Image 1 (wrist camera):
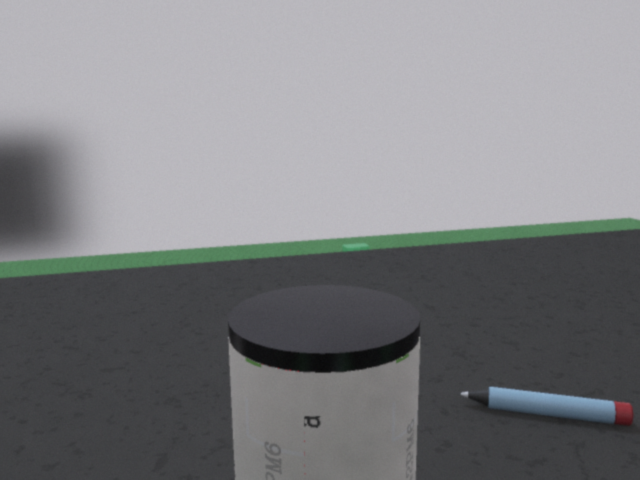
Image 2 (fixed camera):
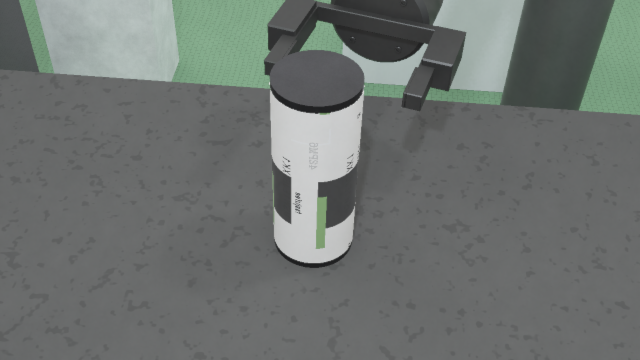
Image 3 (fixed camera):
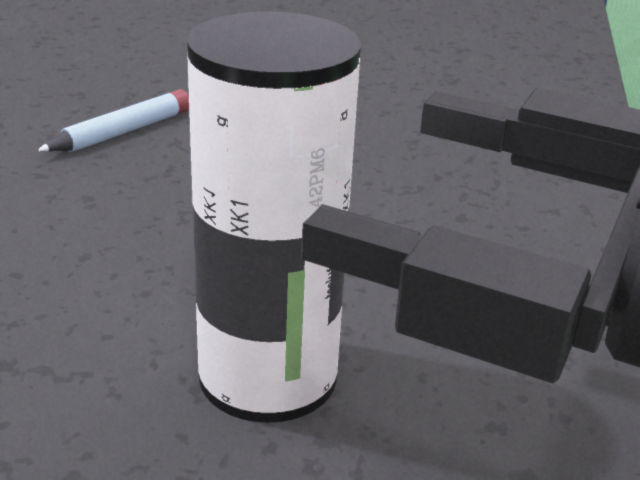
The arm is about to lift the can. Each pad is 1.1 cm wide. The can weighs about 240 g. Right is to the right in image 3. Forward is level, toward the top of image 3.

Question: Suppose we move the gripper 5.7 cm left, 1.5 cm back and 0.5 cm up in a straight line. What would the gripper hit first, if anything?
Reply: The can
